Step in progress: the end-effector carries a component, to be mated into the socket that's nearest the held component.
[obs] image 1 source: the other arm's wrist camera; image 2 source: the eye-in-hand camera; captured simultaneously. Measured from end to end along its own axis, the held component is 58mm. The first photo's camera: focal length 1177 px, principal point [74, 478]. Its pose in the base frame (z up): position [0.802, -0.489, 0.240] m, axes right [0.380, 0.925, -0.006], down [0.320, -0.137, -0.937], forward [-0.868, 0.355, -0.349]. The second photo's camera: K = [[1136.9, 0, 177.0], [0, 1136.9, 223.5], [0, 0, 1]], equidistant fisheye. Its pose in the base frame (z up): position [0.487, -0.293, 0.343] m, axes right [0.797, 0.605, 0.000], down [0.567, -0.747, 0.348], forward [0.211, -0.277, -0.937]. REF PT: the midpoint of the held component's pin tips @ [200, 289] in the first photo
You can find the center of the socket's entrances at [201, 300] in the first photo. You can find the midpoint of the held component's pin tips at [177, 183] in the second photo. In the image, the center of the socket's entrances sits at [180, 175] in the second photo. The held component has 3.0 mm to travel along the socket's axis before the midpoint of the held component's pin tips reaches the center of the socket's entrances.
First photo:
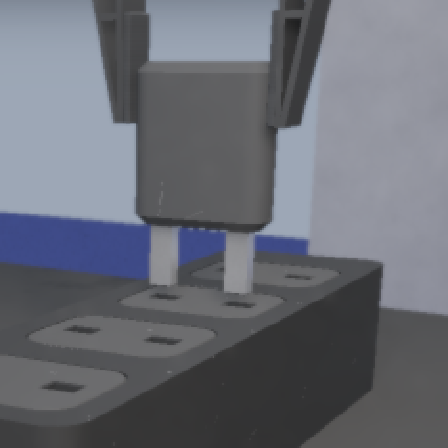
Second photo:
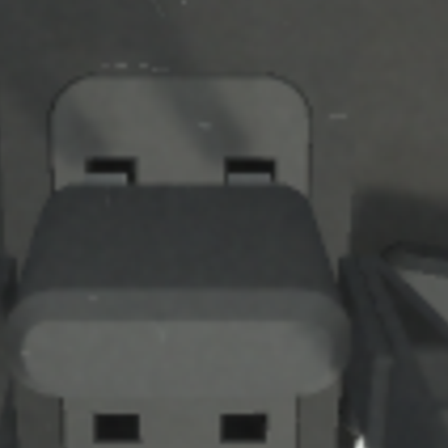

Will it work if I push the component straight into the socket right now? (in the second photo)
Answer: Yes. It's lined up and straight, so push it straight in.
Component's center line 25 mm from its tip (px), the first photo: [203, 195]
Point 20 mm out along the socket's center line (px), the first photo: [204, 226]
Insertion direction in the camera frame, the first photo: [0.01, 0.94, 0.35]
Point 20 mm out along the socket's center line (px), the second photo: [180, 219]
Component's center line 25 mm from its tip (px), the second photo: [177, 242]
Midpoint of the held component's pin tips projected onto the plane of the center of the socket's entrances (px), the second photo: [177, 177]
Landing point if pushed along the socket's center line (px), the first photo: [199, 300]
